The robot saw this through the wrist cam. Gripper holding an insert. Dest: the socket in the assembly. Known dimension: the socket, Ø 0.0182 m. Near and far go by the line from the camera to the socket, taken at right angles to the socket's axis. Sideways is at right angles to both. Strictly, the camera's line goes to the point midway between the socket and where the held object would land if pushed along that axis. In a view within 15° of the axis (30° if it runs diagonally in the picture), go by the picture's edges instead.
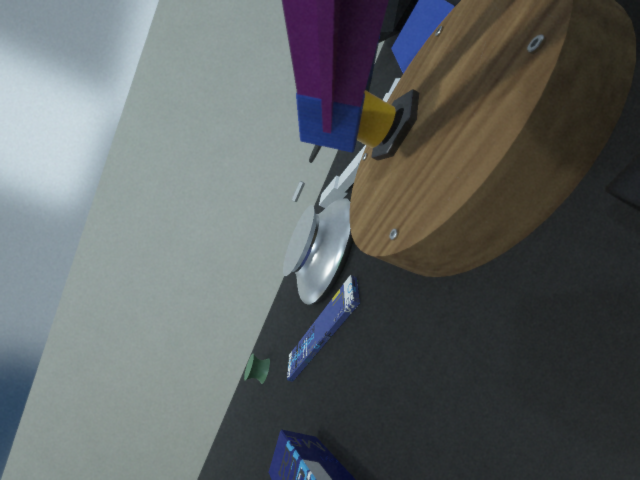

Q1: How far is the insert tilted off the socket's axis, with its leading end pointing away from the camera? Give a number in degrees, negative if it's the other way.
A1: 3.1
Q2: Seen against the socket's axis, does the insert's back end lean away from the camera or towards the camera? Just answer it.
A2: towards
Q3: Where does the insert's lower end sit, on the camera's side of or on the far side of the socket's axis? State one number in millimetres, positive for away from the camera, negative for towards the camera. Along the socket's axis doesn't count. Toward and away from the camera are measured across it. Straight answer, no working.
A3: -21.8
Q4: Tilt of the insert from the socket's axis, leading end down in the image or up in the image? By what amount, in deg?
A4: down, 0.6°
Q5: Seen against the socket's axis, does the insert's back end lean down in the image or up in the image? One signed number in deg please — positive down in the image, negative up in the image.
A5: -0.6
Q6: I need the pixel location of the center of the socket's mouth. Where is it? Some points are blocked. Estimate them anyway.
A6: (390, 125)
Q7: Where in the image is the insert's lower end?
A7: (381, 127)
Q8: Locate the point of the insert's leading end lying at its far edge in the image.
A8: (375, 123)
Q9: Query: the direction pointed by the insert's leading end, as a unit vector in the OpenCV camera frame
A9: [0.89, 0.34, 0.32]
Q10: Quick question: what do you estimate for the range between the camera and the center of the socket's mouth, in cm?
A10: 16.6 cm
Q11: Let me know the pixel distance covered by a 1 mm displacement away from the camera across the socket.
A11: 0.7
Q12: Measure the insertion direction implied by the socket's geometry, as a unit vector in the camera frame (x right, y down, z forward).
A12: [0.90, 0.35, 0.27]
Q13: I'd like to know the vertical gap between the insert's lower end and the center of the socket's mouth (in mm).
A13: 10.1 mm
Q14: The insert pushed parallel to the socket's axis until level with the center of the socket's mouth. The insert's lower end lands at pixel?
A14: (402, 137)
